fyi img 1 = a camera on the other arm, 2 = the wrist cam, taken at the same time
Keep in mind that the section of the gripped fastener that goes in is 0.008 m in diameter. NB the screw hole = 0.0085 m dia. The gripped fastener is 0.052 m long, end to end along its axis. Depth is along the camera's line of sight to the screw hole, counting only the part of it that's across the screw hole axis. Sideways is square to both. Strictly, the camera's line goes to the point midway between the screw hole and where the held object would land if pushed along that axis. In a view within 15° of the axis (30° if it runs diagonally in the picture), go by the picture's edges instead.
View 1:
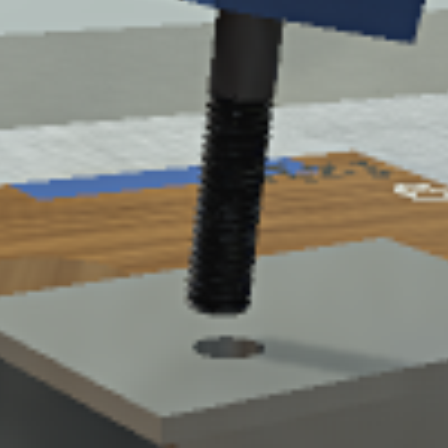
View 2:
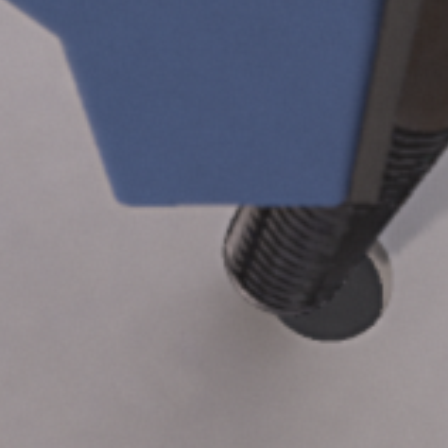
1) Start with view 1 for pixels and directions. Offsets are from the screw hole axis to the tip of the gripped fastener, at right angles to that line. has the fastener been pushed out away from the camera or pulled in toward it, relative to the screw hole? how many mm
pushed out away from the camera, 3.2 mm
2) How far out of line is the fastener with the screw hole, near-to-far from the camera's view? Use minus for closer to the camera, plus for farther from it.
+3.2 mm
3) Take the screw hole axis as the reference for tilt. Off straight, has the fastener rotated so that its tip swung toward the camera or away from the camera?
Away from the camera
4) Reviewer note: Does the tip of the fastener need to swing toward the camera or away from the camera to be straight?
The tip needs to swing 5° toward the camera.
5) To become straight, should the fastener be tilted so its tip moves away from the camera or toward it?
It should be tilted so its tip moves toward the camera.
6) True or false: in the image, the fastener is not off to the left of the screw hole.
False
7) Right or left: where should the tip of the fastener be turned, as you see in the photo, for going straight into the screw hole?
right
